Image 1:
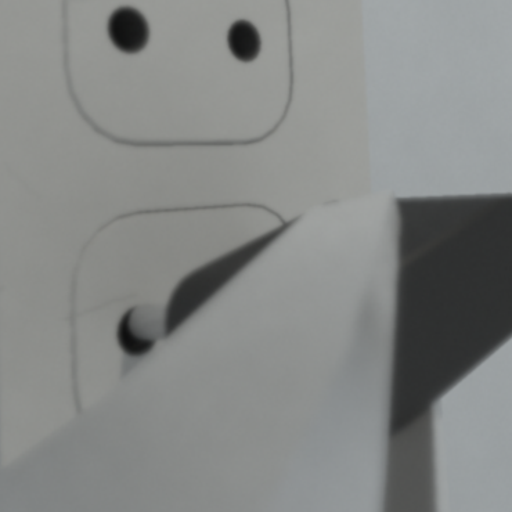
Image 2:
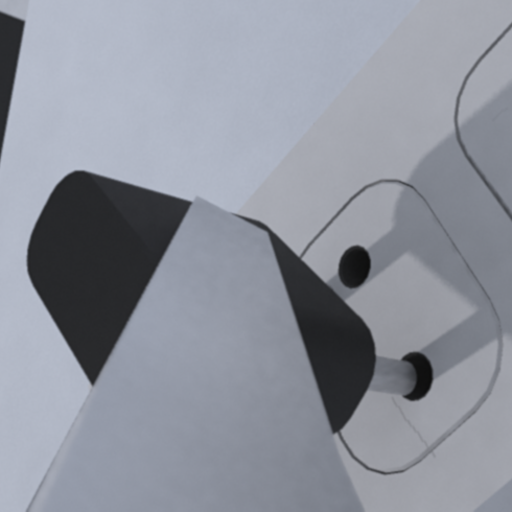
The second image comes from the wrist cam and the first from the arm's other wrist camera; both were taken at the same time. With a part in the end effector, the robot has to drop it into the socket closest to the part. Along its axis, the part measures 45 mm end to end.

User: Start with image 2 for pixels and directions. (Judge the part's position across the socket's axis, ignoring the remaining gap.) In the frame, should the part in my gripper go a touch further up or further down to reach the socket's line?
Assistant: up

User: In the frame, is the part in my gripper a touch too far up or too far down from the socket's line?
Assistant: down

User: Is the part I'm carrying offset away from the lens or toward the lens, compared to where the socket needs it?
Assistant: It's offset away from the lens.

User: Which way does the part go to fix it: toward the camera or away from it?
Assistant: Toward the camera, 3 mm.

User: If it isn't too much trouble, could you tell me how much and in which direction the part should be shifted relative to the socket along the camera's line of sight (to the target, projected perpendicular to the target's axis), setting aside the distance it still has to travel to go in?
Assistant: 3 mm toward the camera

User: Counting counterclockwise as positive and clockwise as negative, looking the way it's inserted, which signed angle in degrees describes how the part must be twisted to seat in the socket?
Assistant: -17°

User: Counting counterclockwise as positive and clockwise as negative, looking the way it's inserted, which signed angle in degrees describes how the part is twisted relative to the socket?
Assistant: 17°
